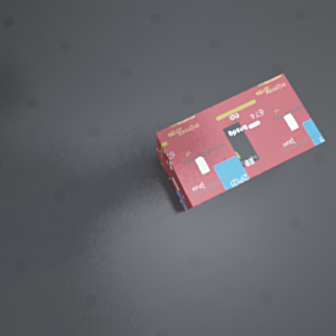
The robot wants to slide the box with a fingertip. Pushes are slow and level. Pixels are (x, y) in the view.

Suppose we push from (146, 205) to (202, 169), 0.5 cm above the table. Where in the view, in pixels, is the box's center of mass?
(229, 149)

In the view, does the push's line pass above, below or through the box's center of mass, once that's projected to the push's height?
Through it

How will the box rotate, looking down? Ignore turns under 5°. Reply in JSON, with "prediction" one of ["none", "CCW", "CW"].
{"prediction": "none"}
